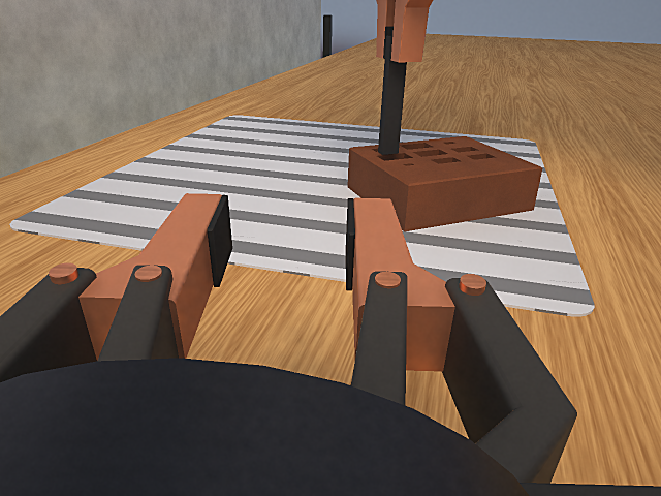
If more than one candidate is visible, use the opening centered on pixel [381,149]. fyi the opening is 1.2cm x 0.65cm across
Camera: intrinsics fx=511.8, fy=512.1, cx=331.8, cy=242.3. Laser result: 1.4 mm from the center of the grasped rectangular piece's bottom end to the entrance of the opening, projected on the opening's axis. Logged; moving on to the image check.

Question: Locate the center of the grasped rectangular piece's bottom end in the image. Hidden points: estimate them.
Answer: (388, 152)

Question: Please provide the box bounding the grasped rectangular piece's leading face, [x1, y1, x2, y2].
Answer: [377, 150, 398, 154]

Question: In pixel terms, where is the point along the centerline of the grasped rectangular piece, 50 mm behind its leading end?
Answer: (395, 70)

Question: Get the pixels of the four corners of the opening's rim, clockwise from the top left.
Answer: (371, 149), (387, 147), (392, 150), (375, 151)

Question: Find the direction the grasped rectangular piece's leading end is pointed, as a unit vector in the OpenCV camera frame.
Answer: [-0.03, 0.89, 0.46]

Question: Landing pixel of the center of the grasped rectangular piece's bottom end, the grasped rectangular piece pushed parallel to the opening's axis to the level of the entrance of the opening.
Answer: (387, 154)

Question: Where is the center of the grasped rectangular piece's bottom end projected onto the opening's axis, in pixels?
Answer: (381, 147)

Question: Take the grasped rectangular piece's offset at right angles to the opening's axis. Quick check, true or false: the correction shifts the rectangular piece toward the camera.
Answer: False

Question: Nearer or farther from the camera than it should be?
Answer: nearer

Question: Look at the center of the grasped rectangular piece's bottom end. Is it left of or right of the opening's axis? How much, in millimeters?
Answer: right, 4.2 mm

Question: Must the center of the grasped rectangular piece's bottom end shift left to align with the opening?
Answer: yes
